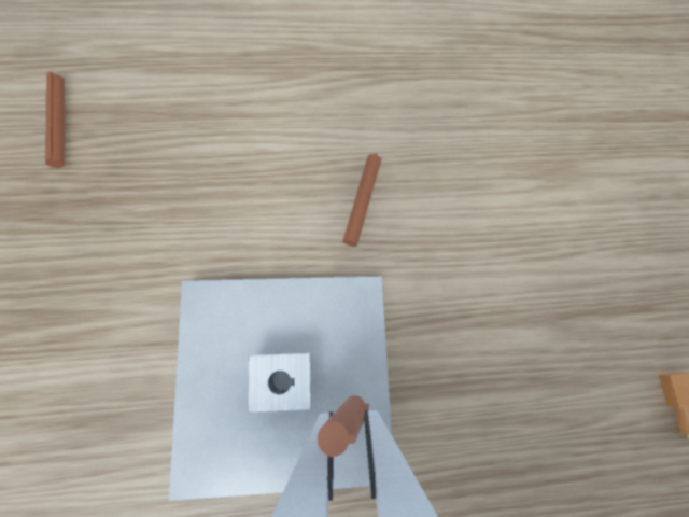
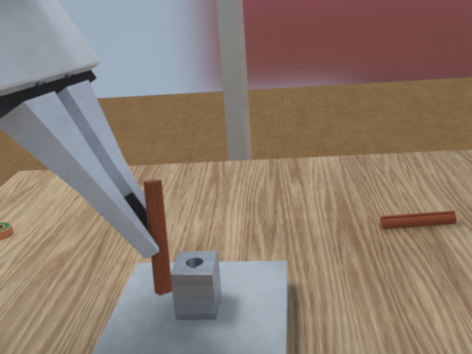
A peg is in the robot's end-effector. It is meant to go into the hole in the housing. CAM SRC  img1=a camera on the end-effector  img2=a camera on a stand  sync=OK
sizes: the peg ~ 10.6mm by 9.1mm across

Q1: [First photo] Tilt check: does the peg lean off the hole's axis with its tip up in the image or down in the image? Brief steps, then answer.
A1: Tip at (354, 406)
50 mm back along its center line: (336, 433)
If it were straight, that would be at (372, 426)
The difference has a component of 6.8 px down in the image
At about 3.64 px/mm, that's 6.8 / 3.64 = 1.9 mm
Its back end leans asin(1.9 / 50) = 2° that way, so its tip points up in the image
=> Up

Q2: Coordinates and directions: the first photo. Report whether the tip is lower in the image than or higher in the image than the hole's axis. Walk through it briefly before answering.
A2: Tip at (354, 406), hole at (279, 382)
Gap along the axis ≈ 1.3 mm
Pushed straight in, it lands at (354, 406)
Its miss has a component of 24.4 px down in the image
Scale that way ≈ 2.5 px/mm
Offset = 24.4 / 2.5 = 9.8 mm
=> Lower

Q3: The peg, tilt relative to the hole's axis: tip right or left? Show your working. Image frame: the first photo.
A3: Tip at (354, 406)
50 mm back along its center line: (336, 433)
If it were straight, that would be at (372, 426)
The difference has a component of 35.3 px left
At about 3.36 px/mm, that's 35.3 / 3.36 = 10.5 mm
Its back end leans asin(10.5 / 50) = 12° that way, so its tip points right
=> Right
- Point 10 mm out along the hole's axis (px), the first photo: (277, 383)
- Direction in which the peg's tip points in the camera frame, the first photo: [0.13, 0.21, 0.97]
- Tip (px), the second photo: (163, 291)
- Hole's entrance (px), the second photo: (194, 262)
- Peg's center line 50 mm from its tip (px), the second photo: (153, 195)
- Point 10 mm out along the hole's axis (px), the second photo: (193, 246)
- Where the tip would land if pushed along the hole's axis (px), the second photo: (163, 293)
